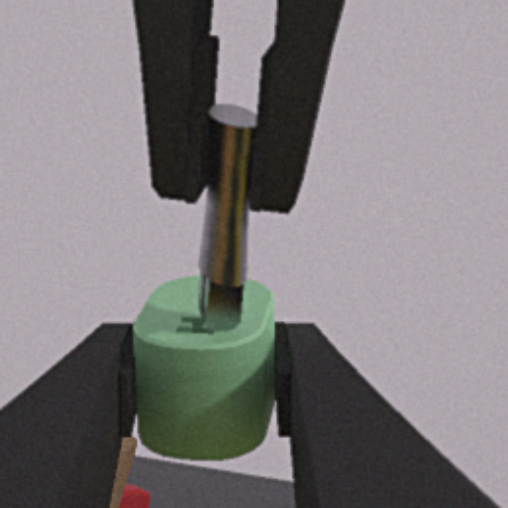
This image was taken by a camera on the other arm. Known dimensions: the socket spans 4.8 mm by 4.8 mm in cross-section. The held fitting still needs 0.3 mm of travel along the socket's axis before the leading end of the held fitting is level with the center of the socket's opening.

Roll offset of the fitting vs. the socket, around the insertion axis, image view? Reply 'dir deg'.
ccw 25
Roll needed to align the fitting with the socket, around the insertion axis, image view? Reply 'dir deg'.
cw 25
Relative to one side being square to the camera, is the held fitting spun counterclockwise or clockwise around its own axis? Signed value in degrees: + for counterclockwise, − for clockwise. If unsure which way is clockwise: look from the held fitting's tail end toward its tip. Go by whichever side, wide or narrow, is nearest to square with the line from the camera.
17
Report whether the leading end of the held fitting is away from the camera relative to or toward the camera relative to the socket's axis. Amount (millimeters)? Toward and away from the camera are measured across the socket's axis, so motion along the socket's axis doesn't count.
toward, 1.0 mm
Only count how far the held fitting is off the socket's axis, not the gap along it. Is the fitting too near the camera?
Yes
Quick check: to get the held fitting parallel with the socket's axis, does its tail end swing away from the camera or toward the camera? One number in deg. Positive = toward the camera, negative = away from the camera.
-1
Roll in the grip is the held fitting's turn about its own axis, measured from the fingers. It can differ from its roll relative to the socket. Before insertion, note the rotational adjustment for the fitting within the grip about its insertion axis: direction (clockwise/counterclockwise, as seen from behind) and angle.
Clockwise, 25°
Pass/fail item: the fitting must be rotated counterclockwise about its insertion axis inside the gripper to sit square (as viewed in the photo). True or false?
False
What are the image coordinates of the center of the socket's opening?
(197, 324)
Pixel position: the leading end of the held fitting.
(218, 324)
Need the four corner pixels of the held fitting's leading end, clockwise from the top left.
(203, 320), (227, 318), (233, 329), (209, 331)
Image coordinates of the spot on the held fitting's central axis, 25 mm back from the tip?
(232, 138)
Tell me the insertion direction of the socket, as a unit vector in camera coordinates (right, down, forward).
[0.02, 0.97, 0.25]
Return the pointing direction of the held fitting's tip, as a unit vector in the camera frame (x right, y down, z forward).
[-0.07, 0.96, 0.27]
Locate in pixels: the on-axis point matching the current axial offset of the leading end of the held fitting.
(197, 322)
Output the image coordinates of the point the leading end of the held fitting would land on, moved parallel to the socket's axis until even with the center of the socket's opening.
(218, 327)
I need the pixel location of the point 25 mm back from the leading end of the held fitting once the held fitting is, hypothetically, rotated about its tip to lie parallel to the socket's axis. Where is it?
(214, 136)
